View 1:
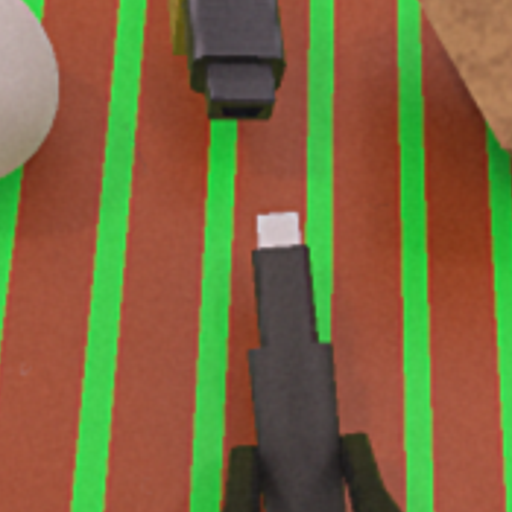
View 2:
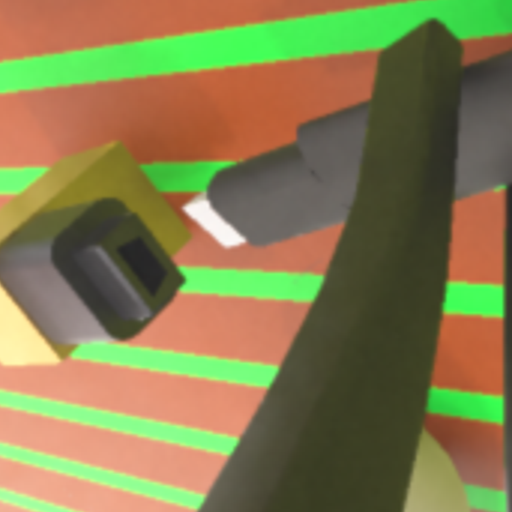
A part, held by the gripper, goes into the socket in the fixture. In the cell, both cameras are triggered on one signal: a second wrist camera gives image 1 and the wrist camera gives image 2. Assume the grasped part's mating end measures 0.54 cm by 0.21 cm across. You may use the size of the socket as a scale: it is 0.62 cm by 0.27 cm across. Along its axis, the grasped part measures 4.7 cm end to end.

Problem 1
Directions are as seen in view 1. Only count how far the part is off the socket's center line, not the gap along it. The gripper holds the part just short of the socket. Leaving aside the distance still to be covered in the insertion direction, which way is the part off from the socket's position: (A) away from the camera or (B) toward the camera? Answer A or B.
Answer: A
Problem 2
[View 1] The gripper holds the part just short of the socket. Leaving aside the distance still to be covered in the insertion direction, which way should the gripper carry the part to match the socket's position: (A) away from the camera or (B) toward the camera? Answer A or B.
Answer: B
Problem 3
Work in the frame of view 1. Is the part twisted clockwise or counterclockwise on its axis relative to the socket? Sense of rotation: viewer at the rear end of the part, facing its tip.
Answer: Counterclockwise
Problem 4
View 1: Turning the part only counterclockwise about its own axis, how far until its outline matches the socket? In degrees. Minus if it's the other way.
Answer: -12
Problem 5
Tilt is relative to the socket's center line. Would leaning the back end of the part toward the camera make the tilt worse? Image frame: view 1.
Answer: No
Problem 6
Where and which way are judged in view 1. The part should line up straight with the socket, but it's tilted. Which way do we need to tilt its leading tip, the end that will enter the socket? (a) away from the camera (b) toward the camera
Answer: a
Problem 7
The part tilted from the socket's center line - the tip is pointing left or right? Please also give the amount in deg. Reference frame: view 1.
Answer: Right, 1 degree
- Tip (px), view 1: (277, 216)
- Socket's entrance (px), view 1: (241, 111)
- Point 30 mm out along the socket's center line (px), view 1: (264, 317)
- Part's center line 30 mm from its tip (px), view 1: (298, 439)
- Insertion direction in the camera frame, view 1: [-0.13, -0.95, 0.27]
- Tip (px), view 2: (210, 218)
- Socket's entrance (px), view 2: (144, 264)
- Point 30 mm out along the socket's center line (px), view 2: (322, 236)
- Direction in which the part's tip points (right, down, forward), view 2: [-0.73, 0.30, 0.62]
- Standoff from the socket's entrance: 15.5 mm
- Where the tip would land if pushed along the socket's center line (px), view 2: (127, 234)
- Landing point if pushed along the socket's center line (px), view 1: (264, 113)
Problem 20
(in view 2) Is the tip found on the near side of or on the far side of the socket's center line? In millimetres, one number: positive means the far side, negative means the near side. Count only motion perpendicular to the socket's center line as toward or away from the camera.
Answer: -1.3
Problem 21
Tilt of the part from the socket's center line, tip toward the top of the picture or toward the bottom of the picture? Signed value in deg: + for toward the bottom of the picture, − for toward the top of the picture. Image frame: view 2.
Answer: 5
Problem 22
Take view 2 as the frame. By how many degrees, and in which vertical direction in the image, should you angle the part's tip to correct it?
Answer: 5° up
